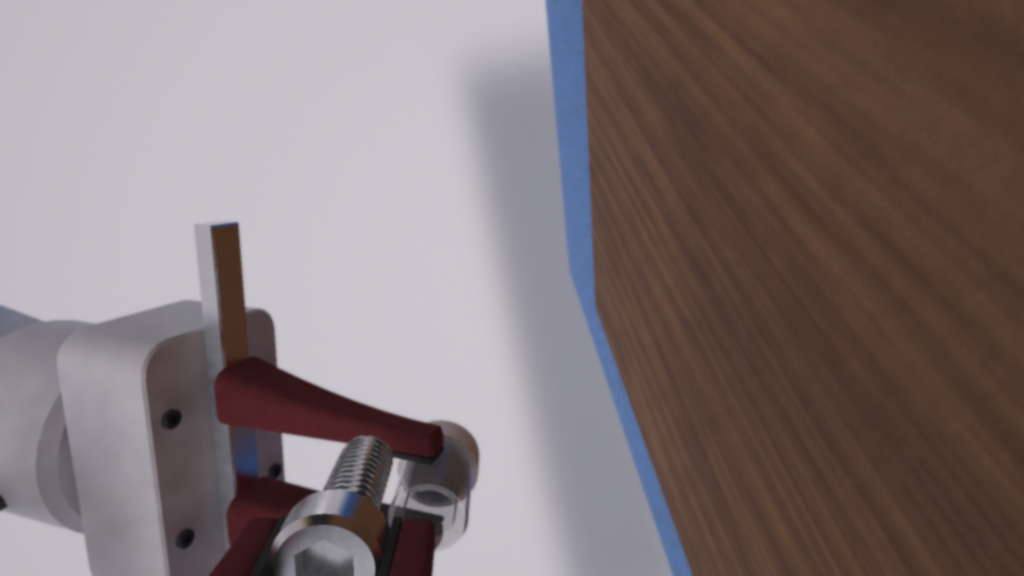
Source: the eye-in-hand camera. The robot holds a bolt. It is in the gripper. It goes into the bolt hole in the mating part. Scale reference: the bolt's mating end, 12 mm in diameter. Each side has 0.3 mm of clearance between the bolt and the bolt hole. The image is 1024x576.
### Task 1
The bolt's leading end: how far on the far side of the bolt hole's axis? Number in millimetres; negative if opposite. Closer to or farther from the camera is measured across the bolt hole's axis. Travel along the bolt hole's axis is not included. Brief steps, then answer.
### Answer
Tip at x=367, y=458, bolt hole at x=428, y=518
Gap along the axis ≈ 1.9 mm
Pushed straight in, it lands at x=369, y=454
Its miss has a component of 46.1 px nearer to the camera
Scale that way ≈ 3.88 px/mm
Offset = 46.1 / 3.88 = 11.9 mm
=> -11.9
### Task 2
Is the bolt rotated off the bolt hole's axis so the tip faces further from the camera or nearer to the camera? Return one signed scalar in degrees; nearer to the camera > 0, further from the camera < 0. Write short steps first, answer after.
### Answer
Tip at x=367, y=458
30 mm back along its center line: x=332, y=548
If it were straight, that would be at x=326, y=550
The difference has a component of 3.9 px nearer to the camera
At about 5.05 px/mm, that's 3.9 / 5.05 = 0.8 mm
Its tail end leans asin(0.8 / 30) = 2° that way, so its tip points further from the camera
=> -2
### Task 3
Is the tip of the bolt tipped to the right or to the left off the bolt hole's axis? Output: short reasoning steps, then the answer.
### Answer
Tip at x=367, y=458
30 mm back along its center line: x=332, y=548
If it were straight, that would be at x=326, y=550
The difference has a component of 5.7 px to the right
At about 5.91 px/mm, that's 5.7 / 5.91 = 1.0 mm
Its tail end leans asin(1.0 / 30) = 2° that way, so its tip points to the left
=> left
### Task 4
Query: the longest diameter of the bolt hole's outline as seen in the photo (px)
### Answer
54 px
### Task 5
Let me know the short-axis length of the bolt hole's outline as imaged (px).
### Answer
47 px
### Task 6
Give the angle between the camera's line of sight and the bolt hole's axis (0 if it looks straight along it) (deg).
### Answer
36°
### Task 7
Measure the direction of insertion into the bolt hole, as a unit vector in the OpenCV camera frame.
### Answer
[-0.02, -0.23, 0.97]
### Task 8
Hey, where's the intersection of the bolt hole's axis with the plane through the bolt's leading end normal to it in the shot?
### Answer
x=427, y=523
